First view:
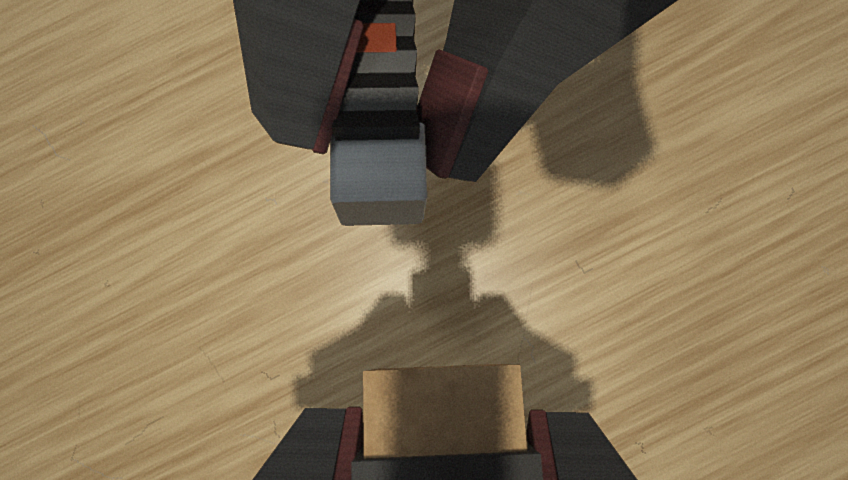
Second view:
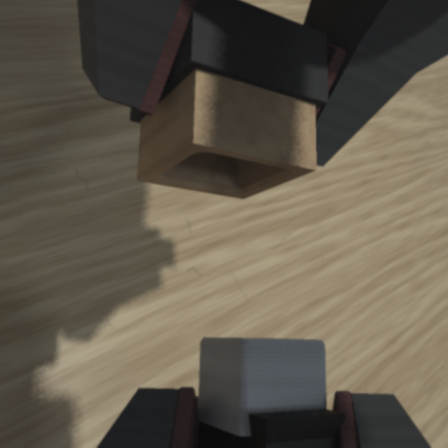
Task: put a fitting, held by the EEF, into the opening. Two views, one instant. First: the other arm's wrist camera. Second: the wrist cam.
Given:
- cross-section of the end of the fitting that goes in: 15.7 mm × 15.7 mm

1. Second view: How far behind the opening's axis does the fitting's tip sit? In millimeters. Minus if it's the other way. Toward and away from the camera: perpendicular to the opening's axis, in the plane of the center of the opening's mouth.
6.2
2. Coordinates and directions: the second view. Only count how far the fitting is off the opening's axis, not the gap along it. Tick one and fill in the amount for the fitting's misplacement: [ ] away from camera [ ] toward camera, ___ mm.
Away from camera, 6.2 mm
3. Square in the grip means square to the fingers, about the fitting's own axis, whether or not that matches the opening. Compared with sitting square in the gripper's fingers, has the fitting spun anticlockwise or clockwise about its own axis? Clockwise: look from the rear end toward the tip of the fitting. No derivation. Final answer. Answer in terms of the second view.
clockwise
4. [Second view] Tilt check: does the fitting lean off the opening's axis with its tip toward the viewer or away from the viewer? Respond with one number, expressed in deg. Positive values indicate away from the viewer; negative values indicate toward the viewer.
0
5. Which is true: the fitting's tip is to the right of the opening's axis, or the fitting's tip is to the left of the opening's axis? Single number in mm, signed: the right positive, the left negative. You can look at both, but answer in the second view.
6.7
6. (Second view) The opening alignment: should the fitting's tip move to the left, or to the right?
left
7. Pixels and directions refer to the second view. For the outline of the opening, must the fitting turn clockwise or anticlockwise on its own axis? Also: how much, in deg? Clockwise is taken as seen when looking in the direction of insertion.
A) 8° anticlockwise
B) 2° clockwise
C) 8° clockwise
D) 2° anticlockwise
B
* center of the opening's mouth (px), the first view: [439, 367]
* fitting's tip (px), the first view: [380, 214]
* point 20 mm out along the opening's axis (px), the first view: [433, 244]
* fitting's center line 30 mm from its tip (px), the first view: [377, 58]
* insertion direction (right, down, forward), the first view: [0.04, 0.97, -0.22]
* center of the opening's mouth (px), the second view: [222, 176]
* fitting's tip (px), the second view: [260, 338]
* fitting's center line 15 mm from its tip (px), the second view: [260, 435]
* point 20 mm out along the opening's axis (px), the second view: [219, 298]
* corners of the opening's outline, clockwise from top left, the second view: [157, 179], [201, 152], [292, 171], [238, 194]
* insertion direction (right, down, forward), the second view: [0.02, -0.97, 0.23]
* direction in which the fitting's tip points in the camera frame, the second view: [0.02, -0.97, 0.23]
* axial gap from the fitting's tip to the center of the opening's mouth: 26.1 mm
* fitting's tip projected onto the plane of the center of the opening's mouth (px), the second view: [261, 186]
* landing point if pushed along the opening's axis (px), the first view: [383, 369]
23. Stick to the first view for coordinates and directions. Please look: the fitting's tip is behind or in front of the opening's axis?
behind
